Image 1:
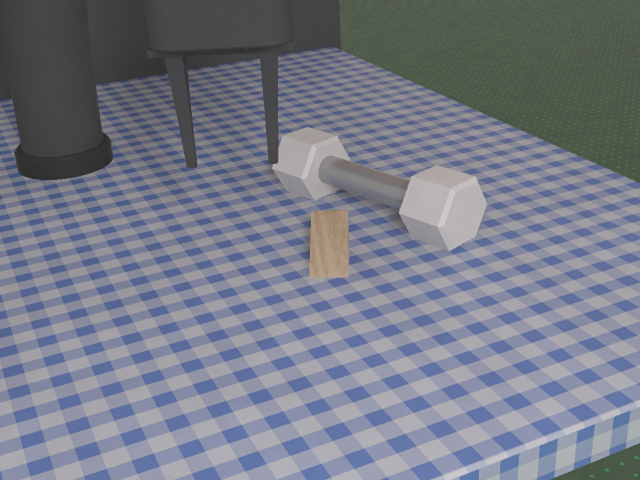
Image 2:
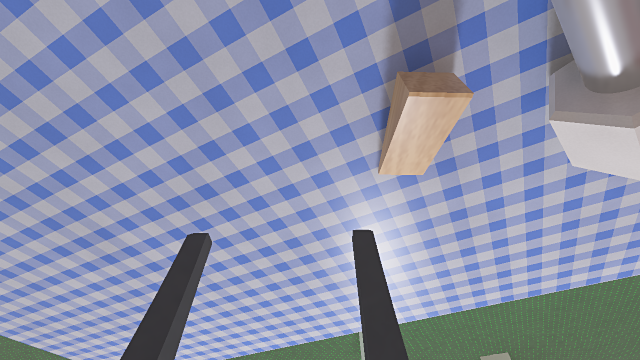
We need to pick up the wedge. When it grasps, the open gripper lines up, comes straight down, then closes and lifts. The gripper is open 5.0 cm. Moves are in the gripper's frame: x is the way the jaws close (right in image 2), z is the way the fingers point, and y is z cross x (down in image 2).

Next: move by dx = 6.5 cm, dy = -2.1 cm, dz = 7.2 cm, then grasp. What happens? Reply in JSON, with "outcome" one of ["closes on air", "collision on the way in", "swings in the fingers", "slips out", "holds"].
{"outcome": "holds"}

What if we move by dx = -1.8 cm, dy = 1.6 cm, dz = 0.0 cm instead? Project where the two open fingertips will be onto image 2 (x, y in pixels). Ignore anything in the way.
(175, 264) and (304, 261)
